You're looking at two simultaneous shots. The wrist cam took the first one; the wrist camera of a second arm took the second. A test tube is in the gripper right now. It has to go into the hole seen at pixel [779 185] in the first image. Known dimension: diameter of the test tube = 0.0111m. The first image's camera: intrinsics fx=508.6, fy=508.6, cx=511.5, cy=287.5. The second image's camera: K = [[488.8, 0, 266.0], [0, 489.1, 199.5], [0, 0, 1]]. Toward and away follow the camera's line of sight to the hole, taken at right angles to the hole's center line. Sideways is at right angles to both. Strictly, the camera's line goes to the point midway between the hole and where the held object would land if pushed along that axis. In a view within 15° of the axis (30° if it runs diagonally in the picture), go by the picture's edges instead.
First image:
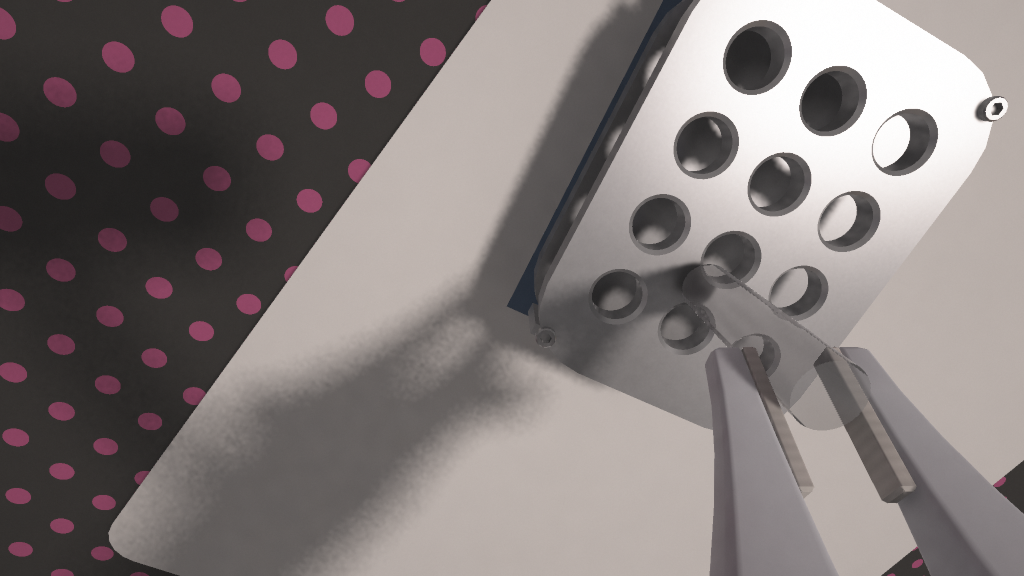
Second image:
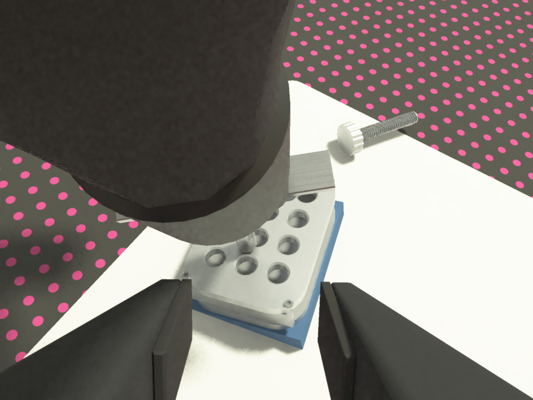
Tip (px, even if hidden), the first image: [704, 286]
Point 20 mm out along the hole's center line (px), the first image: [836, 200]
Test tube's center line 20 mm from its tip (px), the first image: [743, 320]
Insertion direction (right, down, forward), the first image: [-0.01, -0.33, 0.94]
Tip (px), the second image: [247, 245]
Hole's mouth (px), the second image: [267, 211]
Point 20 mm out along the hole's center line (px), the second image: [264, 191]
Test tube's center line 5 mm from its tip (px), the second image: [245, 240]
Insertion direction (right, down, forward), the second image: [0.11, 0.60, 0.79]
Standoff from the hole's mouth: 2 mm
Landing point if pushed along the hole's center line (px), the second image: [247, 246]
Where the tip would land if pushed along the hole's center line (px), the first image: [701, 283]
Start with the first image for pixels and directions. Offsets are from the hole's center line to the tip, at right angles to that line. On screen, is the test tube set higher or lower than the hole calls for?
lower
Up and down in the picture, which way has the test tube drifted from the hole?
Down
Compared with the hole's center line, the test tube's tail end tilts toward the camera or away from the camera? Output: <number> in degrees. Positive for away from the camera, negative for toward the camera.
0
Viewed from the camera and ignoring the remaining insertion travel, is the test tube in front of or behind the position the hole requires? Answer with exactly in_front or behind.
in_front
